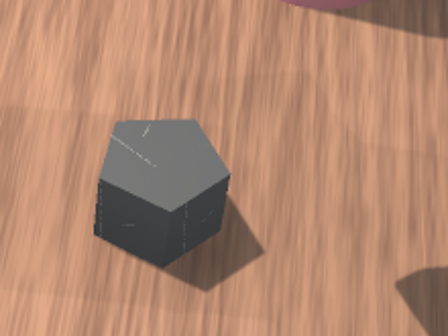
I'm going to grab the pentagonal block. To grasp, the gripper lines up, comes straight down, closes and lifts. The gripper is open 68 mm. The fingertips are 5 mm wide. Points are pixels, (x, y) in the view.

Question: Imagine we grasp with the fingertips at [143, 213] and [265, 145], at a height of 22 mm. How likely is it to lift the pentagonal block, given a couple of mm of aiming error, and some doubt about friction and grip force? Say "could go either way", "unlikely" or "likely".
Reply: unlikely
